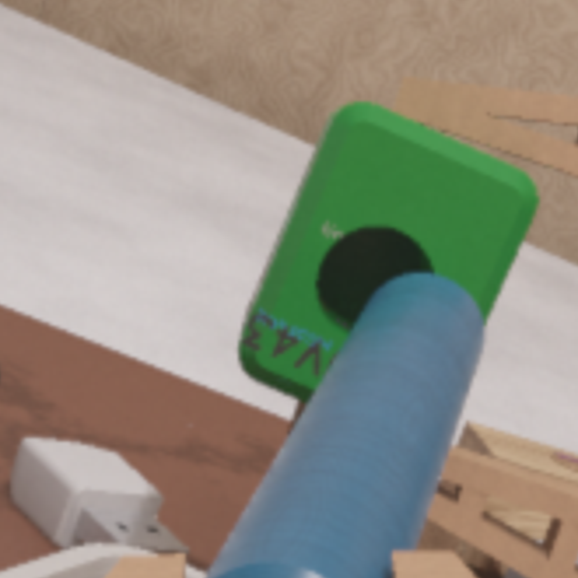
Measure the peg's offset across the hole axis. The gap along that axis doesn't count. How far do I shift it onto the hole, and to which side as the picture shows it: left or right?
4 mm to the left
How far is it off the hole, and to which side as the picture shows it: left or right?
4 mm to the right
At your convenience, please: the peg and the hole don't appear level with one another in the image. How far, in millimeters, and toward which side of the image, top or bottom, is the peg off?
Toward the bottom, 4 mm
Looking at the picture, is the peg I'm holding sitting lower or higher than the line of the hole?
lower
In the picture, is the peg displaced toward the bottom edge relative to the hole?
Yes
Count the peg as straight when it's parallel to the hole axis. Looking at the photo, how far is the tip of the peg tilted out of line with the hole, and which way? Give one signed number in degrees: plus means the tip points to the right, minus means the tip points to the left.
10°
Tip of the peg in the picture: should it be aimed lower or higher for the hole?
lower
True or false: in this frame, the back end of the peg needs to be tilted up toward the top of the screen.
True
